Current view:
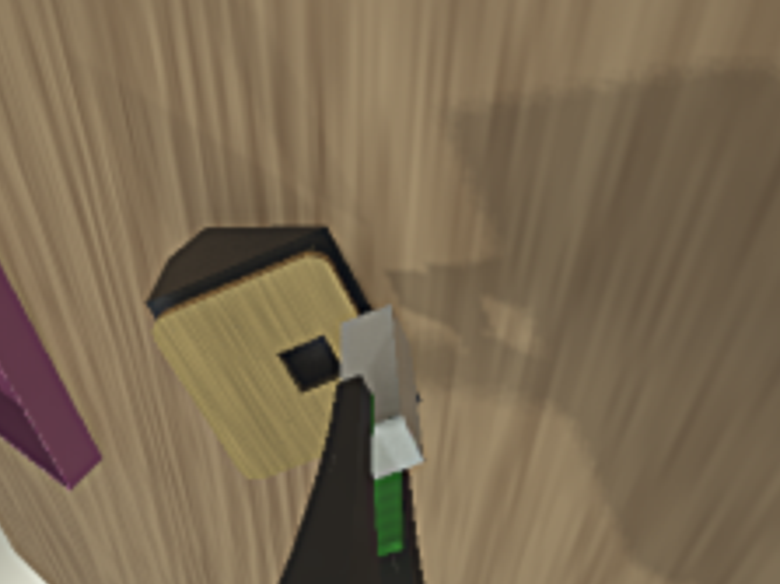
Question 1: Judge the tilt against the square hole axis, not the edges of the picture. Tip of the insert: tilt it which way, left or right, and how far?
3° to the right

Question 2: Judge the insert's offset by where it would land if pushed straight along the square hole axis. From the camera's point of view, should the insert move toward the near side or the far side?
Toward the far side.

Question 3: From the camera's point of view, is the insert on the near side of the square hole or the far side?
The near side.

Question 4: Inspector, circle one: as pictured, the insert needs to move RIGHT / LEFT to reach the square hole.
Left

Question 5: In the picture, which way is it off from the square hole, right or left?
right
